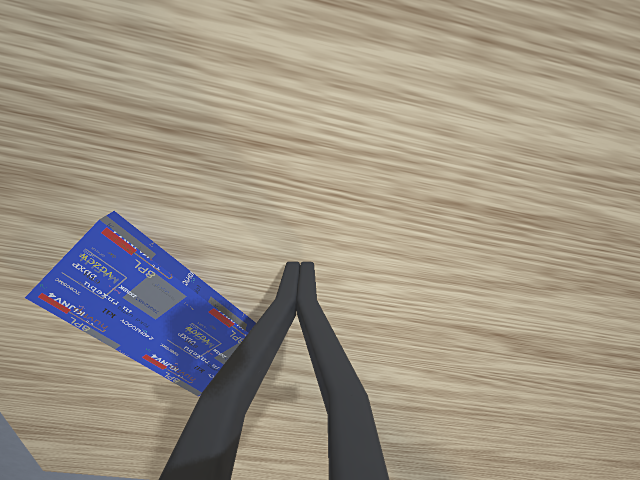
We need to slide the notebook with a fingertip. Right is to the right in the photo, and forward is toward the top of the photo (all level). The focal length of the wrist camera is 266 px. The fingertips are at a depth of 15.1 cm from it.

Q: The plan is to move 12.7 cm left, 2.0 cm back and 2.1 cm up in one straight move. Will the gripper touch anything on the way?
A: No.

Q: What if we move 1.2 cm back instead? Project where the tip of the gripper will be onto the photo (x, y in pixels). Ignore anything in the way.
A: (301, 286)
